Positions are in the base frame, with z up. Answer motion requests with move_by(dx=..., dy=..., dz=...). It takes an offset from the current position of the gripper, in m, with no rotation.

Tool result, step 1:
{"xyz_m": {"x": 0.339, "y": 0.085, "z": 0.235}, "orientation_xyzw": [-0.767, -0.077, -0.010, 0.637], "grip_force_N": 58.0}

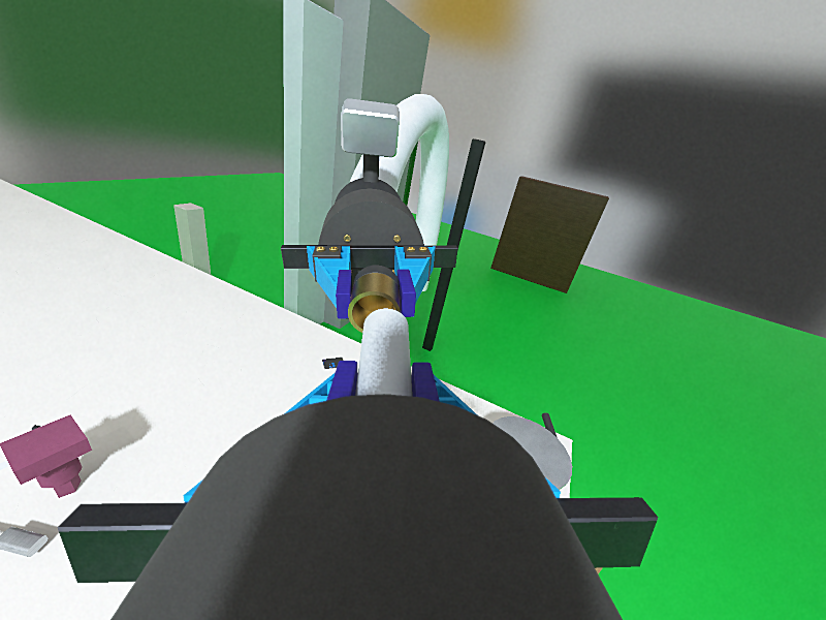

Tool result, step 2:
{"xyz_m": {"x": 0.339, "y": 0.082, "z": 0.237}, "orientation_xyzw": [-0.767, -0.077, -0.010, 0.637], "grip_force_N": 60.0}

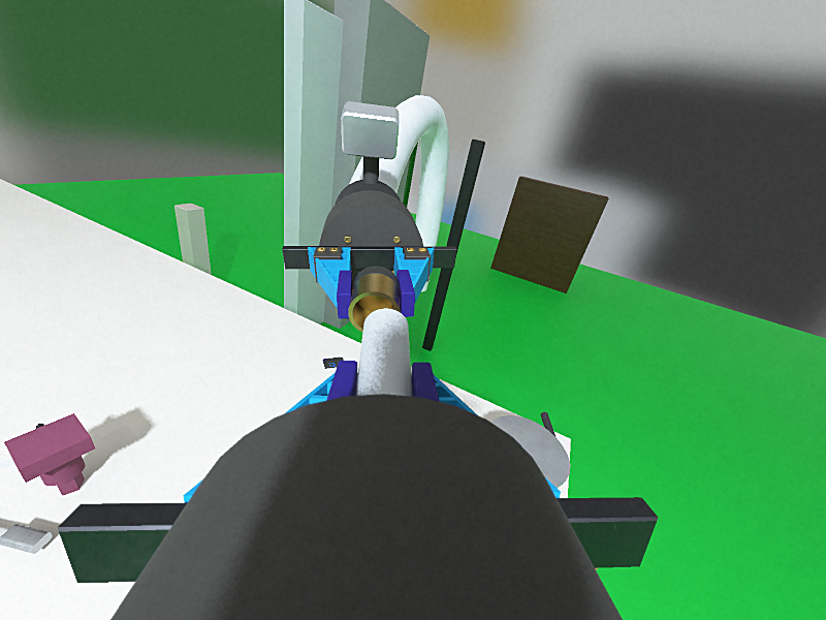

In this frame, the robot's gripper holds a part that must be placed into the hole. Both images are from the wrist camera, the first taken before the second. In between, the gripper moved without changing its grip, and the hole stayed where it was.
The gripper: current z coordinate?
0.237 m

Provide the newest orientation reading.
[-0.767, -0.077, -0.010, 0.637]

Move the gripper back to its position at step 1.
move_by(dx=0.000, dy=0.003, dz=-0.002)
